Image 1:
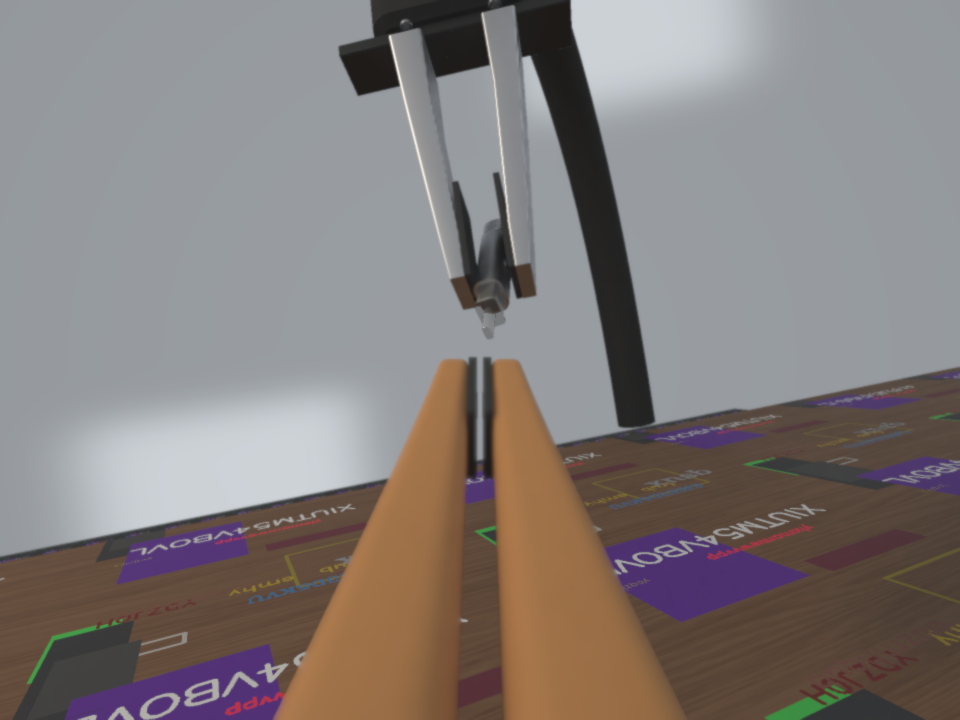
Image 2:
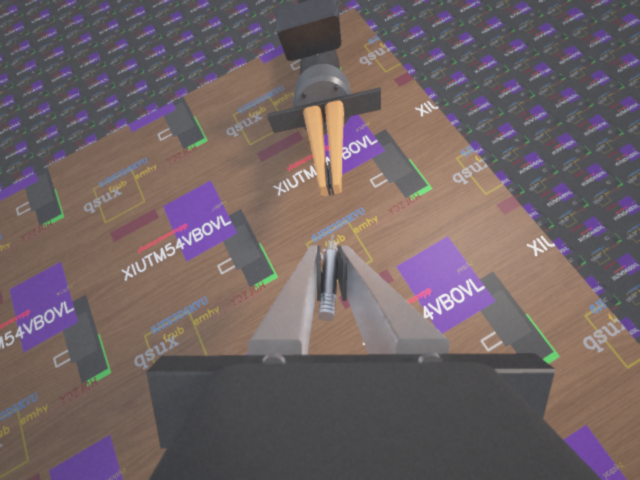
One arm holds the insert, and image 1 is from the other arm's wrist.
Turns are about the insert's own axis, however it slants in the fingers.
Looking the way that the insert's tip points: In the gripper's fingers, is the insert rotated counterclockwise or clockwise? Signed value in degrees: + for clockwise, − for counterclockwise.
11

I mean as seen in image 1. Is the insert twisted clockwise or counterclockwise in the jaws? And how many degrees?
counterclockwise, 11°

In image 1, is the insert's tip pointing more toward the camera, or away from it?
toward
